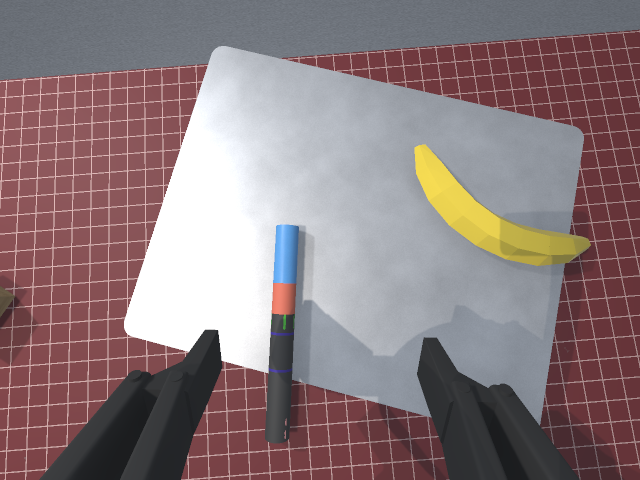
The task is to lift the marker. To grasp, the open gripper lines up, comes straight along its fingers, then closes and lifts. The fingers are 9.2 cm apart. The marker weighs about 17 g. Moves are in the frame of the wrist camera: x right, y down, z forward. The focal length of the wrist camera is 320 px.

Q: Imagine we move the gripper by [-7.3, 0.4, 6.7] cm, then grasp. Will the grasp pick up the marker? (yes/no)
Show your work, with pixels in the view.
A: Open fingertips: [142, 321] and [279, 326]
Their height above the table: 1.3 cm
Way in: a finger hits the marker at [280, 349].
Answer: no

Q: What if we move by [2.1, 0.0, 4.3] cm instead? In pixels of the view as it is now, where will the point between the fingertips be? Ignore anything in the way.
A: [355, 327]

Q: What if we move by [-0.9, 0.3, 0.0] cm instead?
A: [300, 360]

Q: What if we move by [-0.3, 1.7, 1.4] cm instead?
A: [313, 376]

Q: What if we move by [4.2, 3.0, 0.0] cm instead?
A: [411, 417]

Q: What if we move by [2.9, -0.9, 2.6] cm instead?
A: [374, 319]

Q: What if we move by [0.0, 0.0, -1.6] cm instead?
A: [319, 367]

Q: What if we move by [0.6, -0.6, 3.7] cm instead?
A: [330, 320]

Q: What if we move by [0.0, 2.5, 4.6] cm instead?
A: [319, 368]
